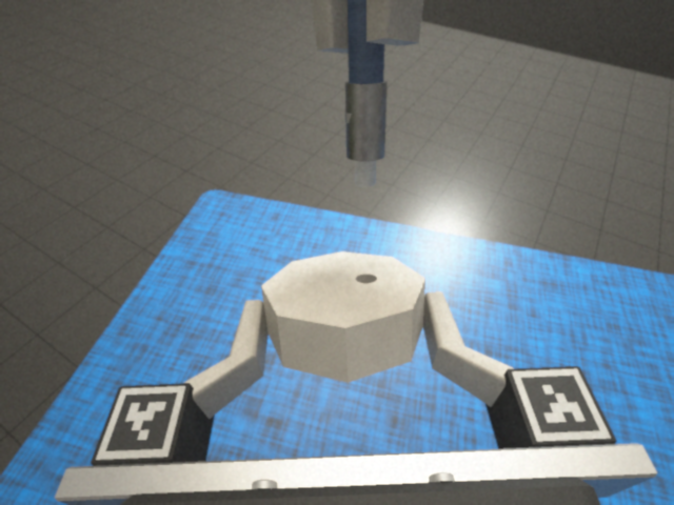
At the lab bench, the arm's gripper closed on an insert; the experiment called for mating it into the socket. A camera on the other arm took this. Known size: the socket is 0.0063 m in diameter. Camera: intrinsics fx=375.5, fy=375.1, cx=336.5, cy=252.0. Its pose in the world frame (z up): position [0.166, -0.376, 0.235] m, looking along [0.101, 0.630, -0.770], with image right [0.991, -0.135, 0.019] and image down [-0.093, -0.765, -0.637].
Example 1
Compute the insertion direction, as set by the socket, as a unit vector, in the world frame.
[0.00, -0.48, -0.87]

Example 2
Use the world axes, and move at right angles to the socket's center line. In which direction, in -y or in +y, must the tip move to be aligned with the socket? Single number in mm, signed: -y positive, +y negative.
+0.2

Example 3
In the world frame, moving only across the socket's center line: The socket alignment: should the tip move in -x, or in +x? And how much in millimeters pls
-x, 0.4 mm

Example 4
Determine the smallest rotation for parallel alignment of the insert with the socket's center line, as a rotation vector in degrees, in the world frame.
[-8, 0, 0]

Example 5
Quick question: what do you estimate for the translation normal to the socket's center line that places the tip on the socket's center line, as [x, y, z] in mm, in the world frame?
[-0.4, -0.2, 0.1]

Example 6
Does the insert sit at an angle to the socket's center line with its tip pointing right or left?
Left

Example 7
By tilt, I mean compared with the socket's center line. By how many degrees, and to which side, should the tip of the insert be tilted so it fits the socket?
2° to the right

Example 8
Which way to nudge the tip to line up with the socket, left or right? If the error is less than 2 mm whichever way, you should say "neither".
neither

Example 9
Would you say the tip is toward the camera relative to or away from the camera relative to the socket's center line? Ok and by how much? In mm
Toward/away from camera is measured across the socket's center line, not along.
Away, 0.3 mm

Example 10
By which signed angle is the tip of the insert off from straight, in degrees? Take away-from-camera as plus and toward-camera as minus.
+8°

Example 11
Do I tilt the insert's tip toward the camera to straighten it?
Yes.
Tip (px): (365, 183)
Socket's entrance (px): (366, 278)
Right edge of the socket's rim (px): (377, 278)
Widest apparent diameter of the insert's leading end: 21 px
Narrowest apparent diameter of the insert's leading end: 7 px
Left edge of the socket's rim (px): (355, 278)
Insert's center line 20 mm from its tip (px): (365, 103)
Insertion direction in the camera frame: [0.05, 0.93, 0.37]
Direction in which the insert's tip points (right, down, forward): [0.03, 0.87, 0.50]
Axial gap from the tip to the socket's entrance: 27.8 mm
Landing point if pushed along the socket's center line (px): (367, 278)
